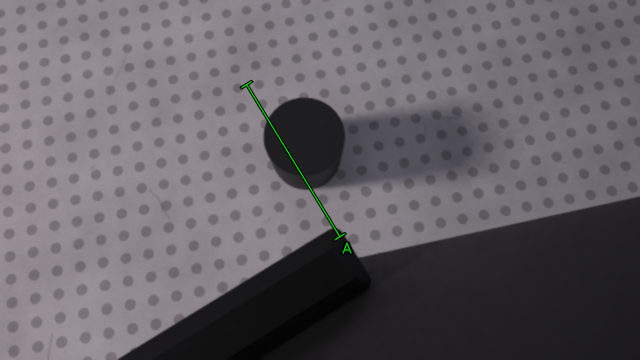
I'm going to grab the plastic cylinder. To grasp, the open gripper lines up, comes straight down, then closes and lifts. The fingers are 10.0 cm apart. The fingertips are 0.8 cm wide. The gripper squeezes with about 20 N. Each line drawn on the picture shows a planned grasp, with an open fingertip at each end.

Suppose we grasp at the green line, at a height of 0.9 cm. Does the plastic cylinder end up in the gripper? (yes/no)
yes
